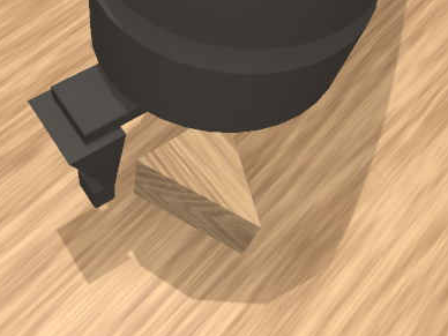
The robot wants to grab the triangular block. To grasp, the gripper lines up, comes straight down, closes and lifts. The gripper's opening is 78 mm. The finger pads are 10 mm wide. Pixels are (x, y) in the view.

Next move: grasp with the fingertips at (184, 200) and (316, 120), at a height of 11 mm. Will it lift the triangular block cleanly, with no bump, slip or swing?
No
